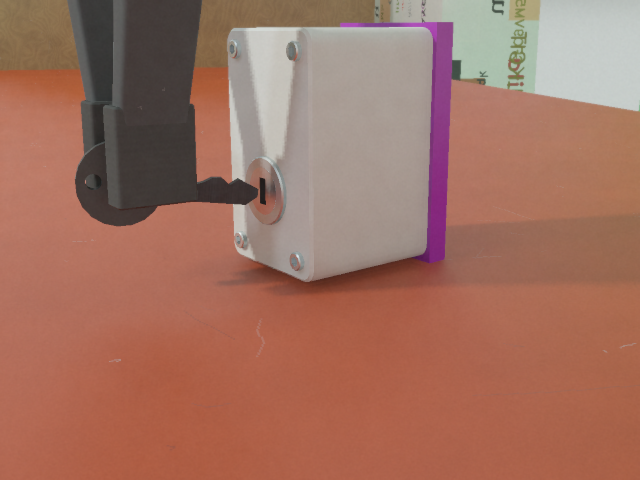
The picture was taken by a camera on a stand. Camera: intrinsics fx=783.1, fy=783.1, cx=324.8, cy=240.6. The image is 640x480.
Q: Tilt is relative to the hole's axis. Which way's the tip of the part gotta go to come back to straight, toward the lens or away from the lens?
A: Away
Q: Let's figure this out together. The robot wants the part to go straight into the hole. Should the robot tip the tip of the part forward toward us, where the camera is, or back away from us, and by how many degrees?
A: Back away from us, 17.2 degrees.
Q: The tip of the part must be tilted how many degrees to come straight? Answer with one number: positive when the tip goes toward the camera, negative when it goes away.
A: -17.2°
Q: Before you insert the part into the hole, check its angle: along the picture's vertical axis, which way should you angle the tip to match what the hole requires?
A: Up
